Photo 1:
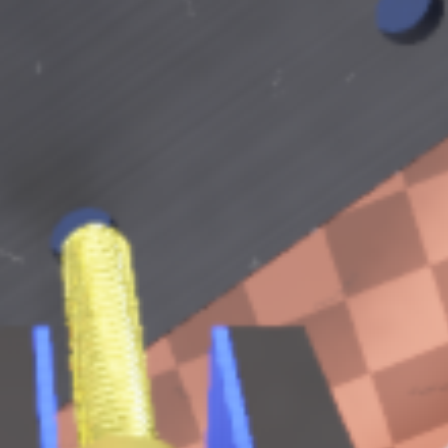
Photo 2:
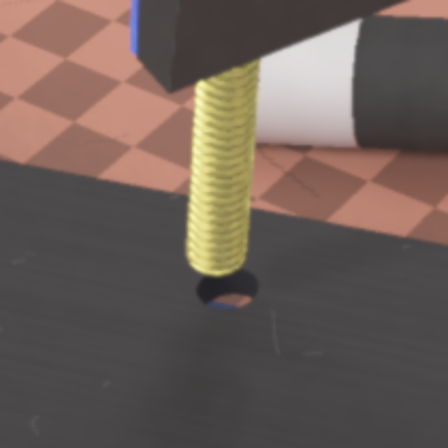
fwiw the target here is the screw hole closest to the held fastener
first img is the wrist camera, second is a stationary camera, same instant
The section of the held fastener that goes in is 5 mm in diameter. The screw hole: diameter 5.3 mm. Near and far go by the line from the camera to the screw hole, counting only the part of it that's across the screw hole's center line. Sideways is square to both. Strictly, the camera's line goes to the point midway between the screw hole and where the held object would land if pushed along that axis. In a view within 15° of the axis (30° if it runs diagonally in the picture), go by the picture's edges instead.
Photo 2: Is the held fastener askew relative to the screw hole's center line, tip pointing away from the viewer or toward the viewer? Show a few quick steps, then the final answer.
If it were straight, the held fastener would be seen about 50° from end-on
It's seen about 44° from end-on
Its back end leans 50 - 44 = 6° toward the viewer, so its tip points away from the viewer
So: Away
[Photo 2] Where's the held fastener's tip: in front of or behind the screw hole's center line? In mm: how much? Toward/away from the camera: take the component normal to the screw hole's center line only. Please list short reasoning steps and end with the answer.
Photo 2: tip at [216, 255], screw hole at [227, 288]
Photo 1: tip at [95, 253], screw hole at [85, 240]
Let g be the gap along the axis, d the offset away from photo 2's camera, and s the offset to the right in photo 2
s ≈ -0.6 mm
In photo 2 it looks 2.8 mm out along the axis: 0.75 g + 0.66 d = 2.8
In photo 1 it looks 0.2 mm across the axis (right is positive): 0.6 d - 0.8 s = 0.2
Solving: g = 4.1 mm, d = -0.5 mm
So: 0.5 mm in front
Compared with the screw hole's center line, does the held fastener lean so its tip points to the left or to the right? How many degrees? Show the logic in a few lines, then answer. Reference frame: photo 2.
Tip at [216, 255]
10 mm back along its center line: [221, 168]
If it were straight, that would be at [204, 161]
The difference has a component of 16.8 px to the right
At about 12.51 px/mm, that's 16.8 / 12.51 = 1.3 mm
Its back end leans asin(1.3 / 10) = 7° that way, so its tip points to the left
So: 7° left
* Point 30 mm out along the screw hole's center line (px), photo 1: [183, 431]
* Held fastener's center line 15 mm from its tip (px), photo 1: [107, 359]
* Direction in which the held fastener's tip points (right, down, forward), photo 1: [0.00, -0.42, 0.91]
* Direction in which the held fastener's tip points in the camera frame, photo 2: [-0.11, 0.74, 0.66]
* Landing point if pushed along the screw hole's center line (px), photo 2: [220, 292]
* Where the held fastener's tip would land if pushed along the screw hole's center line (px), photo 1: [83, 231]
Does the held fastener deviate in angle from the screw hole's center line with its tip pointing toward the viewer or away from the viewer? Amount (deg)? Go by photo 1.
0°
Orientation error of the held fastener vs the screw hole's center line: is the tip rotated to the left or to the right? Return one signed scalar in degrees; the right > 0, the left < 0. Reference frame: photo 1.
+10
